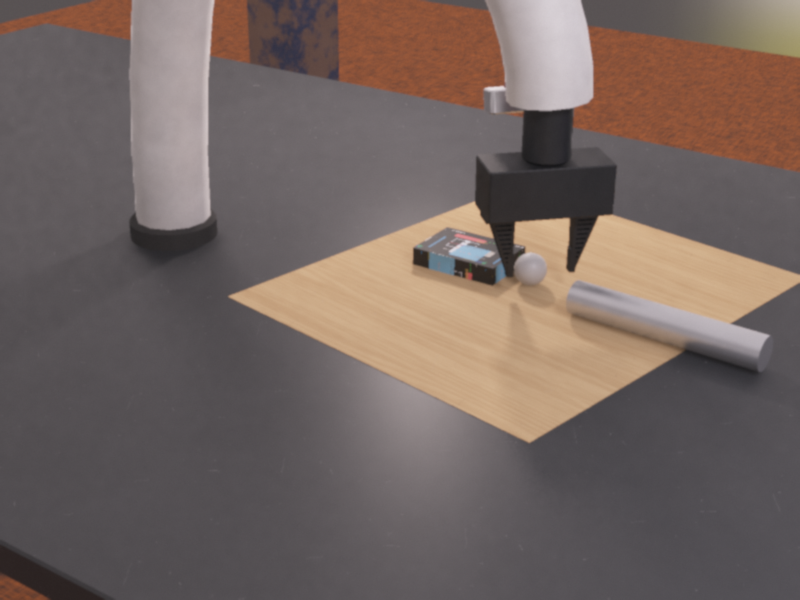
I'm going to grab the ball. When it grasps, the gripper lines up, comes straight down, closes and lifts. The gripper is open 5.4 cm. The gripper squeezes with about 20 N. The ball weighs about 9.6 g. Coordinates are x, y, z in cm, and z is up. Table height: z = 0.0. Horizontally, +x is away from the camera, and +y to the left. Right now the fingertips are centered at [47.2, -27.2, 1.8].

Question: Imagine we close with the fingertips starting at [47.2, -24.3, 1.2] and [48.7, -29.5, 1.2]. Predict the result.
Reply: It's held firmly, and lifts cleanly.
